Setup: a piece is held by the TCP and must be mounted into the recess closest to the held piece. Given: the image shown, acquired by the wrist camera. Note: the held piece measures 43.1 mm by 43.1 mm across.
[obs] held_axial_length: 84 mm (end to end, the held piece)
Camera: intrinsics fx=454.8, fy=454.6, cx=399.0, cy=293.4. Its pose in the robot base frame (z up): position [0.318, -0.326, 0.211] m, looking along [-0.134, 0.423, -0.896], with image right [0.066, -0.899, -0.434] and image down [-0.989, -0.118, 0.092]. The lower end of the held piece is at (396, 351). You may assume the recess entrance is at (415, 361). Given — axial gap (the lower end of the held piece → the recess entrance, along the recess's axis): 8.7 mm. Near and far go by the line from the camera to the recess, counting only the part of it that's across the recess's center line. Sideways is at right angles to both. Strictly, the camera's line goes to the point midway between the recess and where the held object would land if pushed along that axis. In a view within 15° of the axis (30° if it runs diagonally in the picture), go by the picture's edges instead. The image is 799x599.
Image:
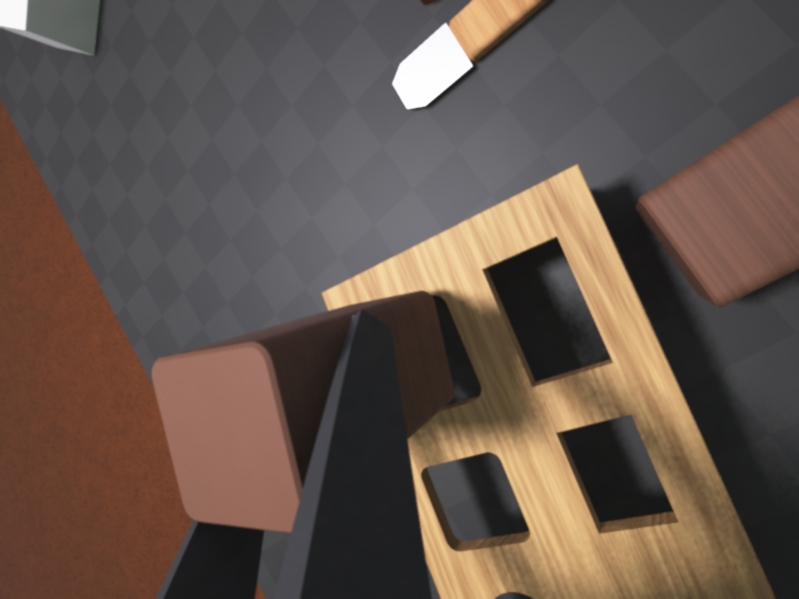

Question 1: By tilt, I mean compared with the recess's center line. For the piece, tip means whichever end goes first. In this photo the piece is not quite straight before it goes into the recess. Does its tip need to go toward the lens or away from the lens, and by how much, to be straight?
Away from the lens, 4°
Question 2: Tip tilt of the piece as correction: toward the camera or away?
As correction, the tip should be tilted 4° away from the camera.
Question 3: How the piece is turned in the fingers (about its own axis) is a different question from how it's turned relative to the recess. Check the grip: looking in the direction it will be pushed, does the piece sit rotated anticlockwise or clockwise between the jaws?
It sits rotated clockwise between the jaws.
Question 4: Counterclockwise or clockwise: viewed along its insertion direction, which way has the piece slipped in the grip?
It has slipped clockwise in the grip.
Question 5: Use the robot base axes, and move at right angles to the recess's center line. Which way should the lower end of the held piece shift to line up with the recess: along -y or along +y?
-y
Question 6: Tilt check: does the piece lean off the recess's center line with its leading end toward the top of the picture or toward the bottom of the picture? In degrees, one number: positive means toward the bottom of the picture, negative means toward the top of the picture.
-1
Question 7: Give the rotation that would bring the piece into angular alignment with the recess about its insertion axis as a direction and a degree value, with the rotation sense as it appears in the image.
anticlockwise 12 deg
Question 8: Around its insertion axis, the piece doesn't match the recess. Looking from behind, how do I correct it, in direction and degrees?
Counter-clockwise by 12°
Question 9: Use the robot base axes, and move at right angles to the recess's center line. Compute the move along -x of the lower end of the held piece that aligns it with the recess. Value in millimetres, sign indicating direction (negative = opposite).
+5
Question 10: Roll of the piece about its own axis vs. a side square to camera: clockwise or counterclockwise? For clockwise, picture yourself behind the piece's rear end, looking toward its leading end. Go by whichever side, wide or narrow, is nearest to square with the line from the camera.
Clockwise
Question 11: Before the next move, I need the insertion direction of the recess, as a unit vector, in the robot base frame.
[0.00, 0.00, -1.00]
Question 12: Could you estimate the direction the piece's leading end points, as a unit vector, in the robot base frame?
[0.06, -0.05, -1.00]
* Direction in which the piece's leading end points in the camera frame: [0.48, -0.14, 0.86]
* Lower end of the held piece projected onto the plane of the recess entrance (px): (405, 347)
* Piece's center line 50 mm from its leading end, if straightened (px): (320, 386)
